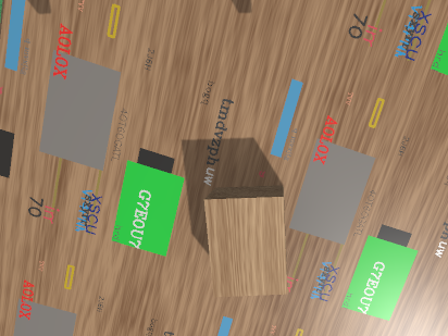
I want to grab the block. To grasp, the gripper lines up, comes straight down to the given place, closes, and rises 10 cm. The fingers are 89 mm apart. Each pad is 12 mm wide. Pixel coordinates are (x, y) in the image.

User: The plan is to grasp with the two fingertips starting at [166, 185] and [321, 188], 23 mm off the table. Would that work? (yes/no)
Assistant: yes
